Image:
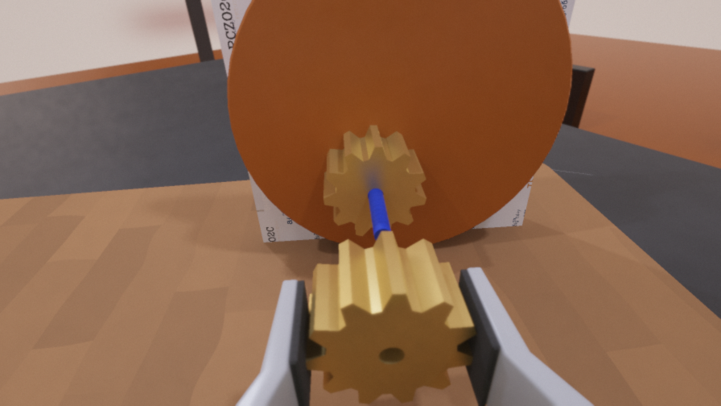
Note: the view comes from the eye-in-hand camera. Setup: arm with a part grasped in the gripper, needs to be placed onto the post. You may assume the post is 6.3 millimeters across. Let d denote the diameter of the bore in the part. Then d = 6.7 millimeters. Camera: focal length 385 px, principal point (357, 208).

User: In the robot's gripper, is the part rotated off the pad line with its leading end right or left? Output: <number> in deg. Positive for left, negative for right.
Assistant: 0.0
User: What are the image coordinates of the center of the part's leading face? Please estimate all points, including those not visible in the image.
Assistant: (381, 289)
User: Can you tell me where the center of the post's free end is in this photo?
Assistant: (382, 235)
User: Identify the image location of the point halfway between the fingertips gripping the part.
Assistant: (382, 304)
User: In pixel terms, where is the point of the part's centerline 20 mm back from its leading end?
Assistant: (389, 344)
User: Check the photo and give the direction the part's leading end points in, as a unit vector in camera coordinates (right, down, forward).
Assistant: [-0.06, -0.54, 0.84]
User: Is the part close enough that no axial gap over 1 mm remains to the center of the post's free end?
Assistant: No
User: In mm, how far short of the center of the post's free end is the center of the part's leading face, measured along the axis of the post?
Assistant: 25.0 mm
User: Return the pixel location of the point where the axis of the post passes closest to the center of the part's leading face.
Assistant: (392, 285)
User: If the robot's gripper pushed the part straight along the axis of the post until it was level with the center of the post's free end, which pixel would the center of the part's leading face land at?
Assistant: (374, 239)
